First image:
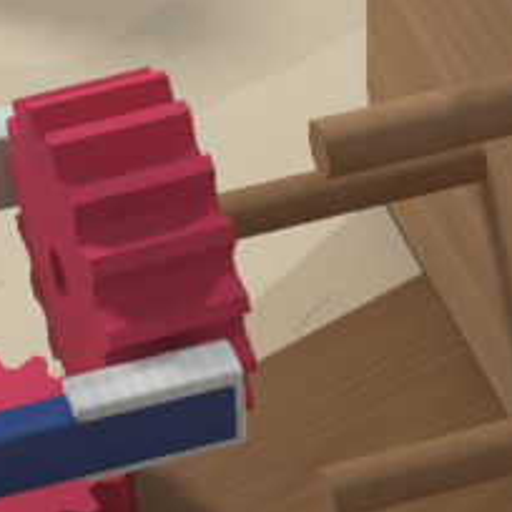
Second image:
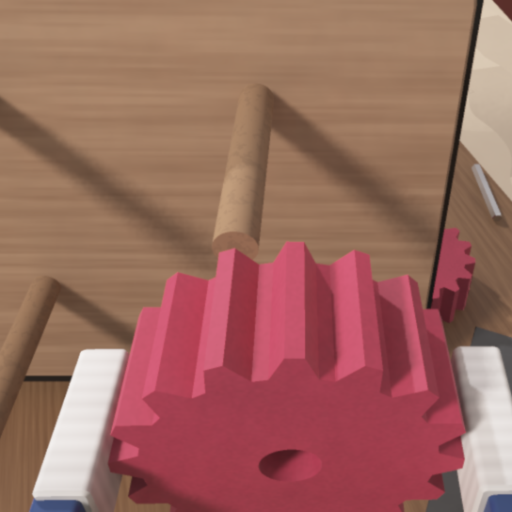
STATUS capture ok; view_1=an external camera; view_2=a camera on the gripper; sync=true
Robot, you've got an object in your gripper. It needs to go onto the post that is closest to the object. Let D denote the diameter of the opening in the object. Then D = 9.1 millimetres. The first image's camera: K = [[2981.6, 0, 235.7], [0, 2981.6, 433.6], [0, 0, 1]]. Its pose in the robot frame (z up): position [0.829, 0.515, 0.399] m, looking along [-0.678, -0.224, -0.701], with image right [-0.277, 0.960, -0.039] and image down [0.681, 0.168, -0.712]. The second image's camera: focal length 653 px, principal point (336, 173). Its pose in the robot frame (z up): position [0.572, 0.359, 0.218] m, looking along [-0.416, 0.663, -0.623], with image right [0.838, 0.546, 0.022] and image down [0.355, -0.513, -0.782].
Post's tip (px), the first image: (318, 150)
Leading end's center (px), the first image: (194, 244)
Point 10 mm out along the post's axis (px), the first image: (252, 165)
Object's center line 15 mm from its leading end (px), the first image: (92, 270)
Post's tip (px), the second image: (235, 248)
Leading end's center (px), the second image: (291, 350)
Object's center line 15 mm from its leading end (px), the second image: (290, 435)
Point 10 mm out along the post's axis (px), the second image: (229, 288)
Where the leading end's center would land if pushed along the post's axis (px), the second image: (295, 254)
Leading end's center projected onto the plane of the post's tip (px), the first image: (345, 207)
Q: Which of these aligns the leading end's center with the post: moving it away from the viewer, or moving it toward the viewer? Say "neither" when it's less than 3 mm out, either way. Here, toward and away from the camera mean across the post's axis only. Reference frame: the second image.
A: neither
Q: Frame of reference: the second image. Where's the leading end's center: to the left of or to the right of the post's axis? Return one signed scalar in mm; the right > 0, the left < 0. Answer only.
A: 11.6
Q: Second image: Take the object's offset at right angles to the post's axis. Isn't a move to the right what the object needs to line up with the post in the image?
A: No
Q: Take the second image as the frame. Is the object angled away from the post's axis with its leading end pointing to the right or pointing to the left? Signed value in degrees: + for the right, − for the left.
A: -1.4
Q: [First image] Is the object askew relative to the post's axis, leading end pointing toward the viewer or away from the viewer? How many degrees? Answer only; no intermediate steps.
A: Away, 1.1°
